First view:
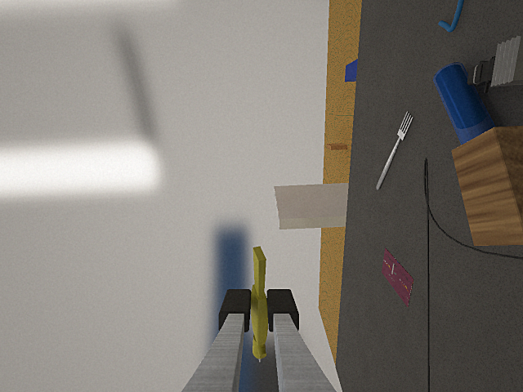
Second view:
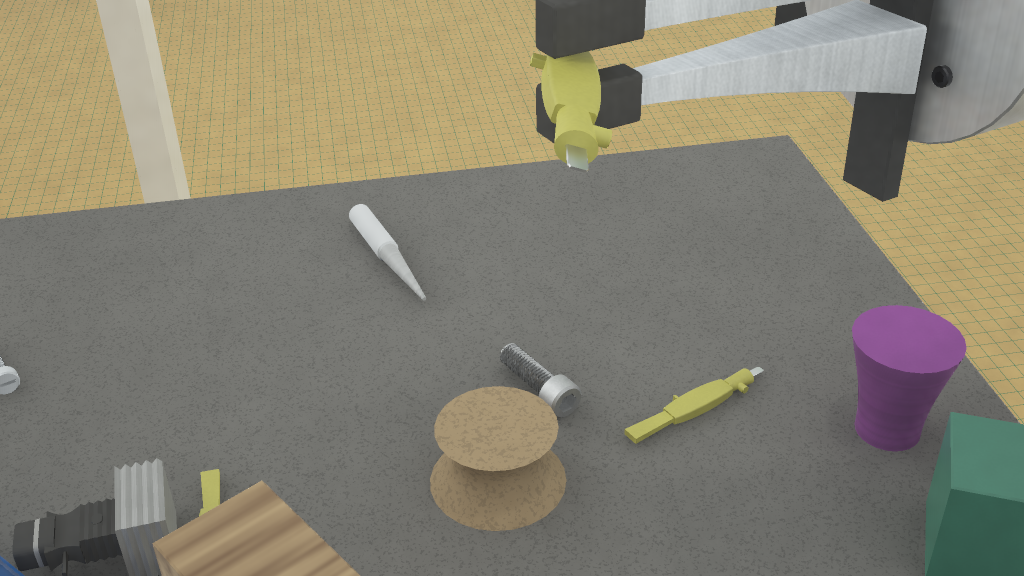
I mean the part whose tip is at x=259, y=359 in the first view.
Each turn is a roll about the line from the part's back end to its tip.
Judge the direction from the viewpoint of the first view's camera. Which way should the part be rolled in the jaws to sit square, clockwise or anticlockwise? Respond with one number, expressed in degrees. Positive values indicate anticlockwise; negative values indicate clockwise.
-18

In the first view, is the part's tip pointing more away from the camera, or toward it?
away
